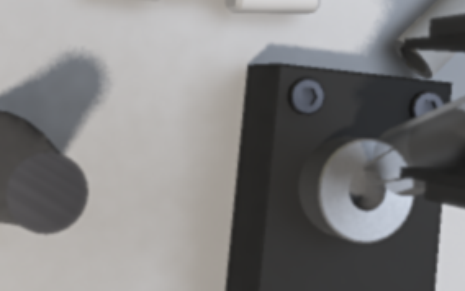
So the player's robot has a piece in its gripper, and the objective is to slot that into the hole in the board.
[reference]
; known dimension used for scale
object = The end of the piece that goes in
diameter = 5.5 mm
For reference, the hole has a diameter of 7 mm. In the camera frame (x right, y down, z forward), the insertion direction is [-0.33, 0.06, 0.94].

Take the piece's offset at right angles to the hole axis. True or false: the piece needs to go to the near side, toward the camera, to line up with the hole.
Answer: True
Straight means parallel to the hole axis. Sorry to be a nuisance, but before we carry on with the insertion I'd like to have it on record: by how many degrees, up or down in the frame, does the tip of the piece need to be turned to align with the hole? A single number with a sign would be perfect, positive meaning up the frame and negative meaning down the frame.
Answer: +12°
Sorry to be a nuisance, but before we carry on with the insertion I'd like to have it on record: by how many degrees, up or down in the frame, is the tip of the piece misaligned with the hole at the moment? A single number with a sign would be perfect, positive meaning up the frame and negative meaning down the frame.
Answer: -12°
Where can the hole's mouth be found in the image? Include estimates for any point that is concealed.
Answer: (367, 191)
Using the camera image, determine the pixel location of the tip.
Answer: (376, 172)
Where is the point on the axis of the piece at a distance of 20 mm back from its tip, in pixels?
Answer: (424, 153)
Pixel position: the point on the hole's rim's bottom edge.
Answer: (364, 211)
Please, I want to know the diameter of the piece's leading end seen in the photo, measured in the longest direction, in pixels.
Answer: 26
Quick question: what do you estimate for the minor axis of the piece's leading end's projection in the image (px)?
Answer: 23
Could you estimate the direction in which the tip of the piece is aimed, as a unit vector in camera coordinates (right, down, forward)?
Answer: [-0.32, 0.27, 0.91]
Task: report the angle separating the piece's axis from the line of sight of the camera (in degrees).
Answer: 24
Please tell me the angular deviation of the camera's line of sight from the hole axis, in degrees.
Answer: 23
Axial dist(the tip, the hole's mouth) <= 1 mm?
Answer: Yes
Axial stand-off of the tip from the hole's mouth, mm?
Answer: 0.6 mm
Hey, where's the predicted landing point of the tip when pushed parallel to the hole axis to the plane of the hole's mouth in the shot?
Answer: (375, 171)
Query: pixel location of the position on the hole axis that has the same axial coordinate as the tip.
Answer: (368, 191)
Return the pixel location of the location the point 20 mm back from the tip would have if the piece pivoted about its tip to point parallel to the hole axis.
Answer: (425, 180)
